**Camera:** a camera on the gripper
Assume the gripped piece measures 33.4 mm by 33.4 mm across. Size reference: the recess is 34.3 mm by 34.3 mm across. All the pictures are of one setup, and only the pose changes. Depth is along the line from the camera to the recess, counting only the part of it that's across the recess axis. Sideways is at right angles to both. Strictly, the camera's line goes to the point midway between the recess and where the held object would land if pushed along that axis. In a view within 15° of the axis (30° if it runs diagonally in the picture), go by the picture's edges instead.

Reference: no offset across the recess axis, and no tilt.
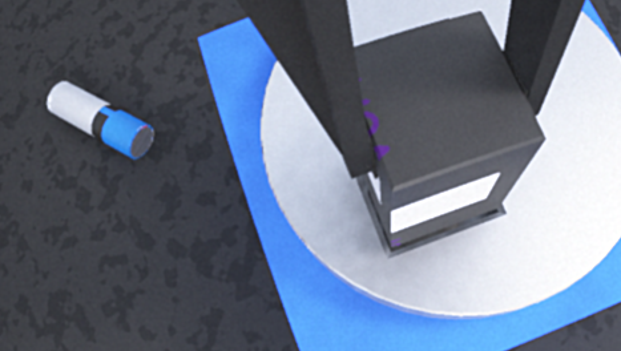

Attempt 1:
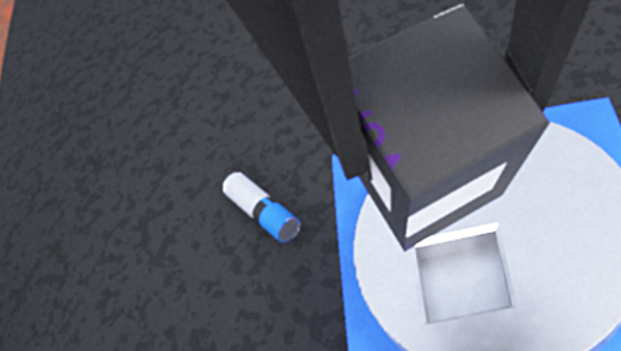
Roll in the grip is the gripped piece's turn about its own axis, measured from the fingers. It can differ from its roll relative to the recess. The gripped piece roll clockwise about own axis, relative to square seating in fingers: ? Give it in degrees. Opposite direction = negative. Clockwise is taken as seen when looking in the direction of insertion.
-10

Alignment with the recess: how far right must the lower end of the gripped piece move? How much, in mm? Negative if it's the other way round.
2.6

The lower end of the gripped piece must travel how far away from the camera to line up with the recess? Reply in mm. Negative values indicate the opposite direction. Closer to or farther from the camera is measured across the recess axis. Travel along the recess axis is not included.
0.4
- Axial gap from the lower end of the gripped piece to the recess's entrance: 70.6 mm

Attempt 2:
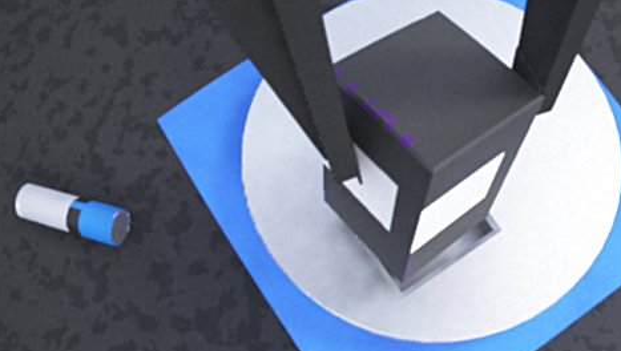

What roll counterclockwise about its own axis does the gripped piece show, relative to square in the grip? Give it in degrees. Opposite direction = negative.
21

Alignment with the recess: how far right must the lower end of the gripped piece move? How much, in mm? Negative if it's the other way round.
3.4

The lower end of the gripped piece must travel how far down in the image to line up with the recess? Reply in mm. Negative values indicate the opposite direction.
-1.1
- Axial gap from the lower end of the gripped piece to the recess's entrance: 9.4 mm

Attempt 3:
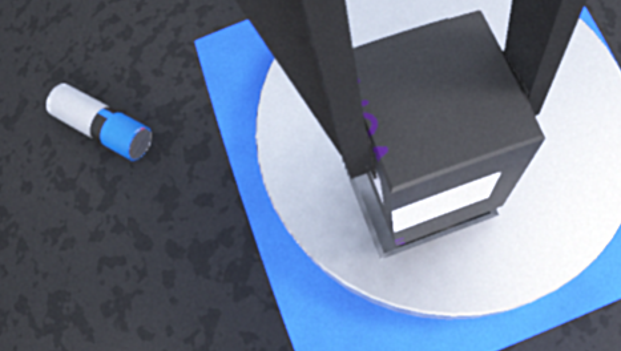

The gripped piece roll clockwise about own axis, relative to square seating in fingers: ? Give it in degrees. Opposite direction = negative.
0

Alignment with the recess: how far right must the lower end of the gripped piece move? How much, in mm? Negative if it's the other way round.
-3.0

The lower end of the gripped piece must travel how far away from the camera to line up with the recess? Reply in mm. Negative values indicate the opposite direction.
-0.7
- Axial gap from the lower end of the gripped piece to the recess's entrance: 3.8 mm

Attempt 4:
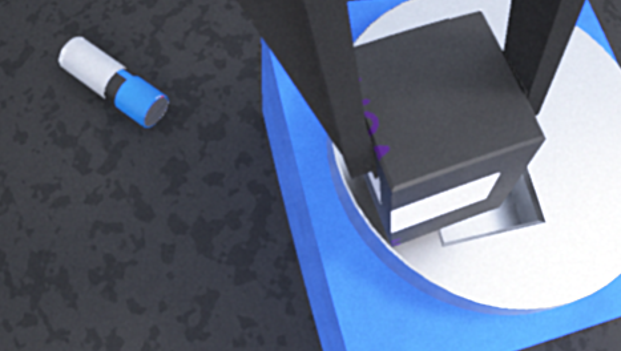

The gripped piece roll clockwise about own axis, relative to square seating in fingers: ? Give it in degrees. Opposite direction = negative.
0

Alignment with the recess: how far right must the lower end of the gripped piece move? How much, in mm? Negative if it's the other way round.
21.2

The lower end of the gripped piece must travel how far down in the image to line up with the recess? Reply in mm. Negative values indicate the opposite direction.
-5.5
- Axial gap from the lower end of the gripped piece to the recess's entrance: 12.1 mm

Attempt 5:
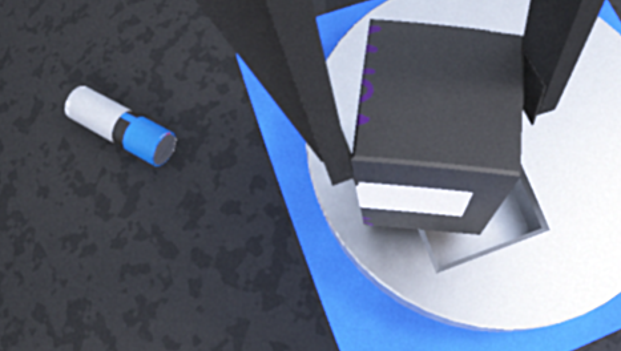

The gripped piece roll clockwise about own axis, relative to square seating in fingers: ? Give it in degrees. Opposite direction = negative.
26

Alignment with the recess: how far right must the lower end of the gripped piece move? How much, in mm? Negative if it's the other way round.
14.2
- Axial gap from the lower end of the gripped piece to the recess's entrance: 4.8 mm

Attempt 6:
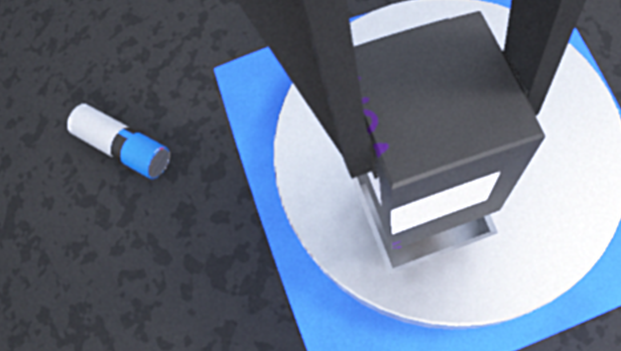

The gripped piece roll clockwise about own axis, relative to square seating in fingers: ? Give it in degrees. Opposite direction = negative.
0

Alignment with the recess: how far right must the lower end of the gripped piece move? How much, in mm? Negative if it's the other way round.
0.2

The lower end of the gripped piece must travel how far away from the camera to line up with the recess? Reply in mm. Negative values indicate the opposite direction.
-0.2
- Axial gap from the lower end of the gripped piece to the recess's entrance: 20.0 mm

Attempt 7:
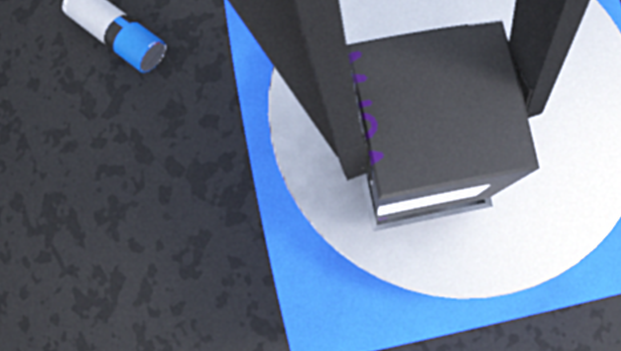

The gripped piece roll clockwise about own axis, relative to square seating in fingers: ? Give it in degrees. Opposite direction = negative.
9

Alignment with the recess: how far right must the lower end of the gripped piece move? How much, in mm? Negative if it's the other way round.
0.0

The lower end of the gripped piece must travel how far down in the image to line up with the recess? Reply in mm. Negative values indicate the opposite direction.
0.1

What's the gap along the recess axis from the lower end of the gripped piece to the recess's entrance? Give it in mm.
Can't tell exactly when looking along the axis: roughly 0 to 12 mm. A side view would help.
